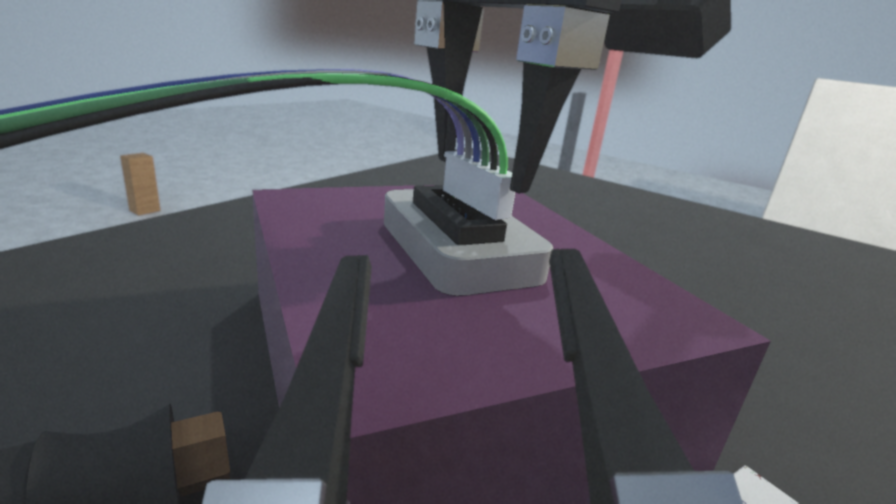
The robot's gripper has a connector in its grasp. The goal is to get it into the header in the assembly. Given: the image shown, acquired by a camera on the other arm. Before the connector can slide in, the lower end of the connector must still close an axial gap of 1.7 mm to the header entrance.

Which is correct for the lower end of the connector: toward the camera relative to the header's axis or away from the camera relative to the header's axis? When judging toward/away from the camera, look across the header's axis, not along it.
toward
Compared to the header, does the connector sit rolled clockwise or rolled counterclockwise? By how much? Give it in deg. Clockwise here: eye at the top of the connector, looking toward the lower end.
counterclockwise, 8°
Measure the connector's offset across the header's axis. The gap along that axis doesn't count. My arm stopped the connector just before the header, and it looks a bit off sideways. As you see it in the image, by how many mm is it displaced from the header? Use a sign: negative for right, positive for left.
-8 mm
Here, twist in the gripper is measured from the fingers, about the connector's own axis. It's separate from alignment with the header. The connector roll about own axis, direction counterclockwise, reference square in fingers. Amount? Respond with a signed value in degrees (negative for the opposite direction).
-4
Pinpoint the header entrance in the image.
(456, 203)
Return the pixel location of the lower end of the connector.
(475, 203)
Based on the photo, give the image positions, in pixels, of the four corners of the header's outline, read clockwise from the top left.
(429, 189), (448, 188), (488, 219), (467, 220)
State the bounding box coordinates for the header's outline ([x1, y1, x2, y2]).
[429, 188, 488, 220]
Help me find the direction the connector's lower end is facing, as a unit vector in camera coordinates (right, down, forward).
[-0.10, 0.91, 0.41]
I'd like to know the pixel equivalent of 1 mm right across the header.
2.3
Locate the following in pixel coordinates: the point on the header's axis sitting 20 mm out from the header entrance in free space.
(462, 156)
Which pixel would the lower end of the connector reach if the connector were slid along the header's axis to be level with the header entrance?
(474, 207)
